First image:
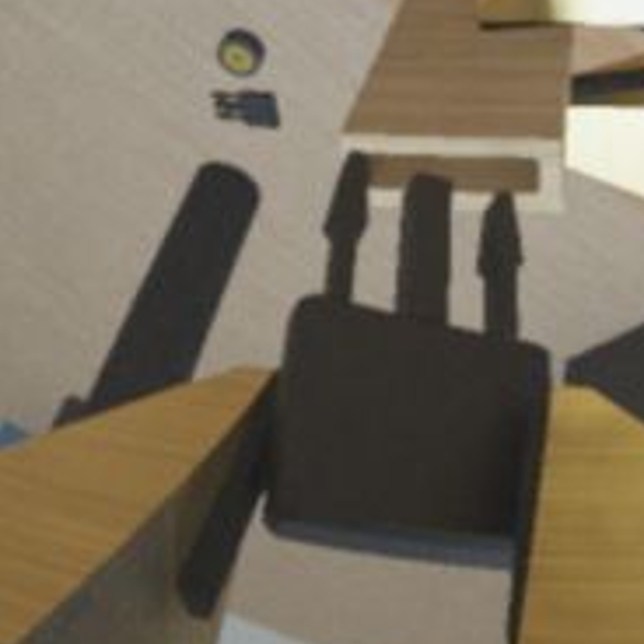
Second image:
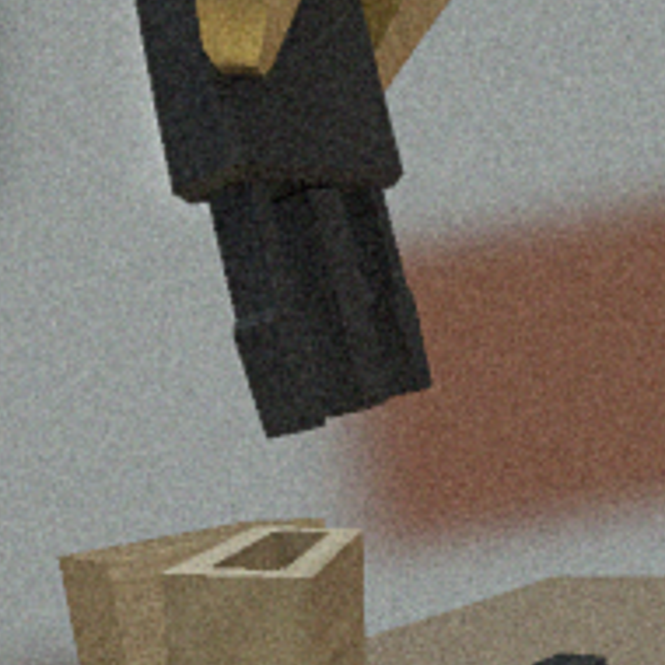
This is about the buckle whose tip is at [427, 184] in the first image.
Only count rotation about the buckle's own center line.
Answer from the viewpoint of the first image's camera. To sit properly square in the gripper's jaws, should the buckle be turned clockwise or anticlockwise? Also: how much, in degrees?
Anticlockwise, 28°
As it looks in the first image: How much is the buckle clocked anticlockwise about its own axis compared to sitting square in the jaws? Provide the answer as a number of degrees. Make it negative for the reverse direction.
-28
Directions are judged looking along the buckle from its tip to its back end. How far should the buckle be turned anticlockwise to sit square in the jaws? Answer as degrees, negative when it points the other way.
-28
